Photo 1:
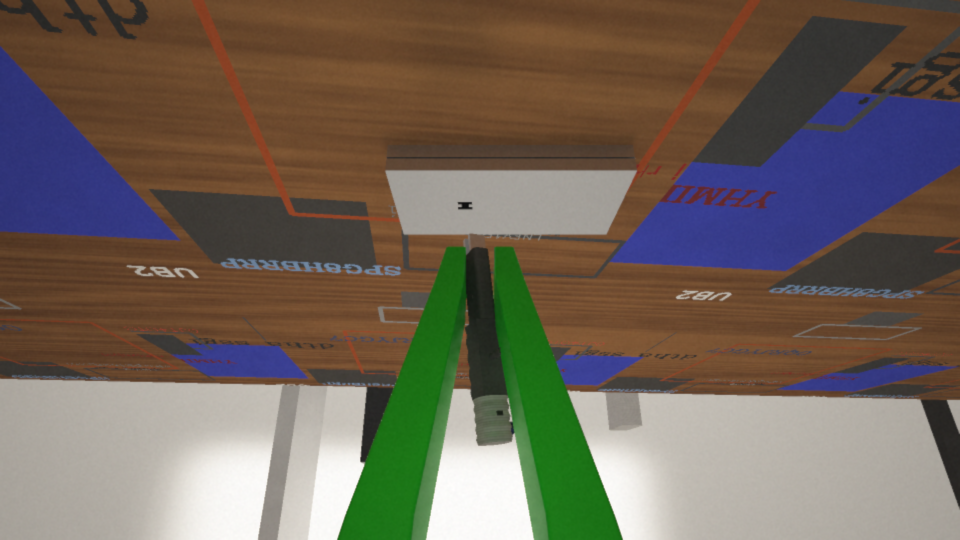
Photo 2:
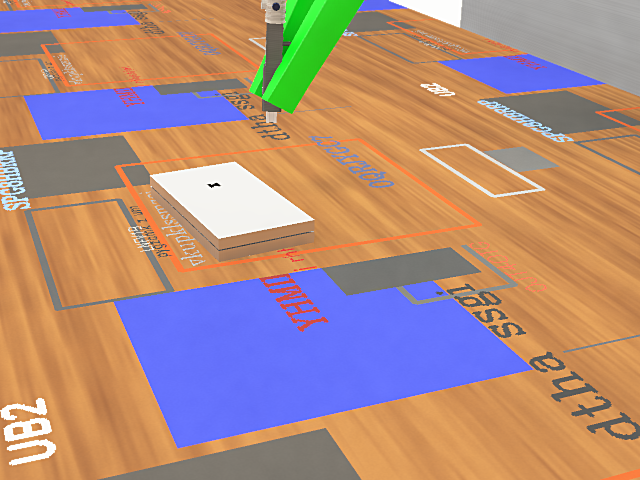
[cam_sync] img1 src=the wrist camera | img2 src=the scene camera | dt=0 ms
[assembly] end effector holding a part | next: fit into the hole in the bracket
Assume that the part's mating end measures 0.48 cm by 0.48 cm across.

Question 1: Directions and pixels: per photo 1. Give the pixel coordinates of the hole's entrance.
(465, 205)
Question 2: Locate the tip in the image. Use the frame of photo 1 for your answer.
(473, 237)
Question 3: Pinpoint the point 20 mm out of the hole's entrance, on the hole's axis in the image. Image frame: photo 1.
(464, 254)
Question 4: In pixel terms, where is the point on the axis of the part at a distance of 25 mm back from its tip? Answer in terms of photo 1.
(481, 317)
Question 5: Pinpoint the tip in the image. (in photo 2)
(271, 121)
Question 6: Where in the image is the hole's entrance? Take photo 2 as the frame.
(214, 185)
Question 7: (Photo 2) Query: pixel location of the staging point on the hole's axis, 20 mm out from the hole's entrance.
(212, 144)
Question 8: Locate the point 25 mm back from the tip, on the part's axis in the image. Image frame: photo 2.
(273, 69)
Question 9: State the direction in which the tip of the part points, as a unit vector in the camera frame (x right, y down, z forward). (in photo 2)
[-0.06, 0.87, 0.48]
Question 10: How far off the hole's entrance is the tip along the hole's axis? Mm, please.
28.3 mm
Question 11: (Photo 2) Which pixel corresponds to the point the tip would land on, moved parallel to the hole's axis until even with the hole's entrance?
(271, 178)
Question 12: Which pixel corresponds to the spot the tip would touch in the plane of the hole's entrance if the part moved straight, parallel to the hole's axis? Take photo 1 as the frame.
(474, 159)
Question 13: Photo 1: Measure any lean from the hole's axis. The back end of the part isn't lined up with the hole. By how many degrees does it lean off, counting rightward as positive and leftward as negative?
+6°
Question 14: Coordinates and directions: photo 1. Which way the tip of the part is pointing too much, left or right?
It points too much to the left.
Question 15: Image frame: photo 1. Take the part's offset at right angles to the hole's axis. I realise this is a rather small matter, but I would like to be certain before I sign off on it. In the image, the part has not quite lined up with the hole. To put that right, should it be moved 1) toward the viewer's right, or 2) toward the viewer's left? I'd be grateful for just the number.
2
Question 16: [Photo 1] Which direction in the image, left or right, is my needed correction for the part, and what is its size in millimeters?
Left, 2.9 mm
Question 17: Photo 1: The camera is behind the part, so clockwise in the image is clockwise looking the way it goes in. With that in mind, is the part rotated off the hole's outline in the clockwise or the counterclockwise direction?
It's rotated off in the clockwise direction.
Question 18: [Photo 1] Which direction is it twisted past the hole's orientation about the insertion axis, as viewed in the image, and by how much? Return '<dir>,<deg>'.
clockwise,25
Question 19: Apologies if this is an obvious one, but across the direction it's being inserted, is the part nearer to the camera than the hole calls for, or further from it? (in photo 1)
nearer
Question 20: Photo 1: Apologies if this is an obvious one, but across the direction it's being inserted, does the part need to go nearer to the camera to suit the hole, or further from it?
further
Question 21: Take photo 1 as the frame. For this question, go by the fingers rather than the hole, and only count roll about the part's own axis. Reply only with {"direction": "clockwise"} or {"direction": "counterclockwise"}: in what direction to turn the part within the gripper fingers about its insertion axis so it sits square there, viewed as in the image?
{"direction": "counterclockwise"}
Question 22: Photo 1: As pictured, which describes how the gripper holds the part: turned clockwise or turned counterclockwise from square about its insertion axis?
It's held turned clockwise from square.
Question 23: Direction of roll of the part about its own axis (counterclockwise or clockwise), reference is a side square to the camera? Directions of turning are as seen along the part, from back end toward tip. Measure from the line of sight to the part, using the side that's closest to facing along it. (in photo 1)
Clockwise
